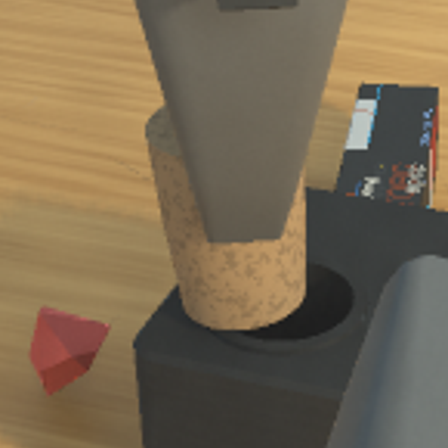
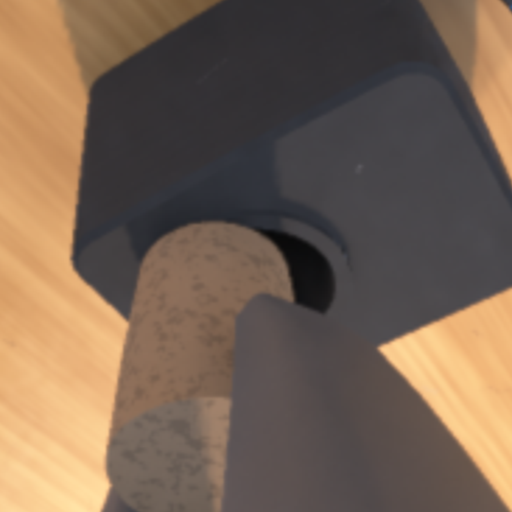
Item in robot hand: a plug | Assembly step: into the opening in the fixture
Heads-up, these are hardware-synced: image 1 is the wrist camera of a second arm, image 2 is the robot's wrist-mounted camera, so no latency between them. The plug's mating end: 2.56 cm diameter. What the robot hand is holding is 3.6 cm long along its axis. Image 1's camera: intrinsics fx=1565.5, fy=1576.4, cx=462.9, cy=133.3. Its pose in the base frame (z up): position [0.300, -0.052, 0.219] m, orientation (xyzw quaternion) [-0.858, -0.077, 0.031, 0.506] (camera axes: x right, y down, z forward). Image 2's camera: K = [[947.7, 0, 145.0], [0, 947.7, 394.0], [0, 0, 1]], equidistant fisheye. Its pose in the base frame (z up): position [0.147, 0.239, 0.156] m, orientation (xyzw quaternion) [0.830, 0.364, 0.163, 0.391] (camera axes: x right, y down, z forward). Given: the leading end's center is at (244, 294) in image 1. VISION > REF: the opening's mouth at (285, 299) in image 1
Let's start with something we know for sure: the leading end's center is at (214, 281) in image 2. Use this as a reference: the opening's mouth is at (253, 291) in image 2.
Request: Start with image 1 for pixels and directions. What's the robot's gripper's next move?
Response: Tilt the plug's tail end 3.4° right, pivoting on its leading end. Move the plug 7.5 mm right. Then push it straight in.
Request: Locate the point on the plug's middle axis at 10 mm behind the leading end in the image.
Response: (238, 248)
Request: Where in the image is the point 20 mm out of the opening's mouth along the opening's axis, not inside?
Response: (281, 207)
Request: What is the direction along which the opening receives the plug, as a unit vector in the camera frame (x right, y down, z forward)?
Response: [-0.03, 0.87, 0.49]
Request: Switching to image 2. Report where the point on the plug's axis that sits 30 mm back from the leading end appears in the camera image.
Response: (212, 432)
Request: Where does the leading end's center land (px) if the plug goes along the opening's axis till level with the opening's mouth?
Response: (213, 273)
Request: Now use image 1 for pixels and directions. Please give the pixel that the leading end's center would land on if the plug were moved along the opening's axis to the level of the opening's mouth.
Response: (244, 301)
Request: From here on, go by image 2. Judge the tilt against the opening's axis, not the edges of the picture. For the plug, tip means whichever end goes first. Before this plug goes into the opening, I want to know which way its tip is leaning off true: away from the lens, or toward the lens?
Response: Away from the lens
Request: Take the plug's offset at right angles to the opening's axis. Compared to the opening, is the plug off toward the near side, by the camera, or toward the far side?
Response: Toward the near side, 4.4 mm.
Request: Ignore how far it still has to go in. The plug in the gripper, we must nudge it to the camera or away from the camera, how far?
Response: Away from the camera, 4.4 mm.
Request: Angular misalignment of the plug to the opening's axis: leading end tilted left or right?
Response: right
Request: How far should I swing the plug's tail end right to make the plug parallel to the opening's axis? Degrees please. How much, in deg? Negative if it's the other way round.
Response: +2.1
